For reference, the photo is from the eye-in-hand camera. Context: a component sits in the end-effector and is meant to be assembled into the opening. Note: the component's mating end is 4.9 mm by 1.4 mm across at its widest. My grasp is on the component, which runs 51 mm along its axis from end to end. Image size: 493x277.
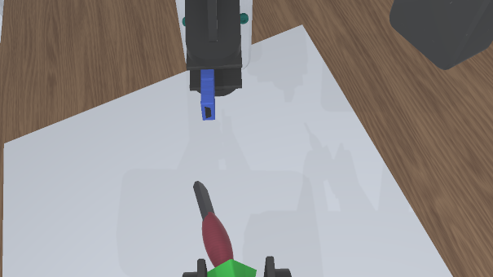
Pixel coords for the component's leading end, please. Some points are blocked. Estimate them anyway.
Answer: [199, 183]
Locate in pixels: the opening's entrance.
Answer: [208, 112]
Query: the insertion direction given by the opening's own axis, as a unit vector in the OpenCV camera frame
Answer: [-0.02, -0.88, 0.48]
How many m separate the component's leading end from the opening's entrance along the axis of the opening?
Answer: 0.0440 m
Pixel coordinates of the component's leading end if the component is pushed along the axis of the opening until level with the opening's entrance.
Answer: [200, 65]
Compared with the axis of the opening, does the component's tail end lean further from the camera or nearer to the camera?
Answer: nearer
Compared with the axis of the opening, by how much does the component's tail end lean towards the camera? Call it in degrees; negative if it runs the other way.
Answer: +3
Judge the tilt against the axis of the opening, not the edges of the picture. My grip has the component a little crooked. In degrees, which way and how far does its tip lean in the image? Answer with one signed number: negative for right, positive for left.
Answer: 14°
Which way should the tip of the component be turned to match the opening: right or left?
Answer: Right
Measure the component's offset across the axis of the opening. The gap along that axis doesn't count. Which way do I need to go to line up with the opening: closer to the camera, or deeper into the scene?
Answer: Deeper into the scene.
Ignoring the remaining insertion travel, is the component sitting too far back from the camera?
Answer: No.
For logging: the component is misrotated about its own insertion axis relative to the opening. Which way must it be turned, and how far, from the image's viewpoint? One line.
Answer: clockwise 32 degrees
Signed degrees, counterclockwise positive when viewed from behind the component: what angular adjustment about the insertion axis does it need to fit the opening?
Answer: -32
